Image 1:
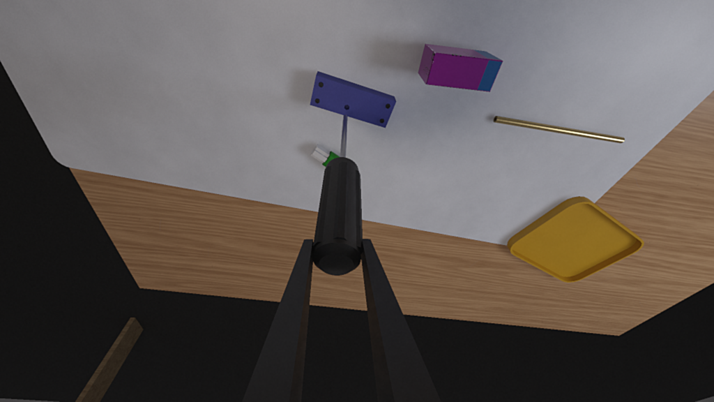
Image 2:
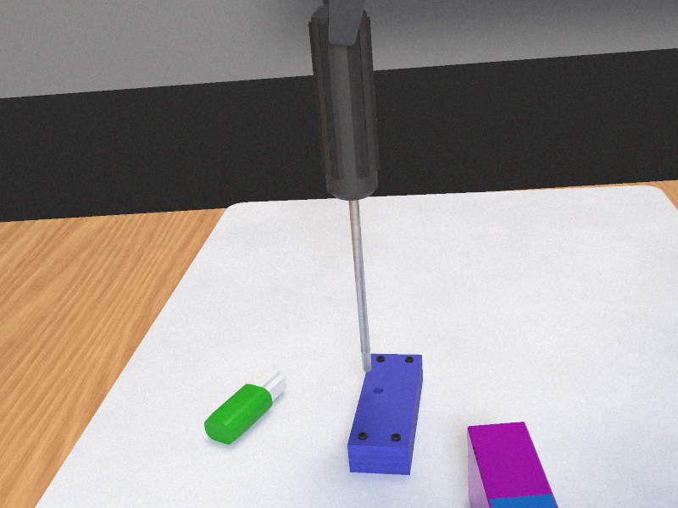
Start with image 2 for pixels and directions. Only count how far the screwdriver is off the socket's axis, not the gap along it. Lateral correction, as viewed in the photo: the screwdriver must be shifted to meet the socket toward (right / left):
Right

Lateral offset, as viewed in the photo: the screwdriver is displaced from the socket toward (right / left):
Left

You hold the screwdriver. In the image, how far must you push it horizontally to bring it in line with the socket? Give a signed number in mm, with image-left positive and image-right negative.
-4 mm
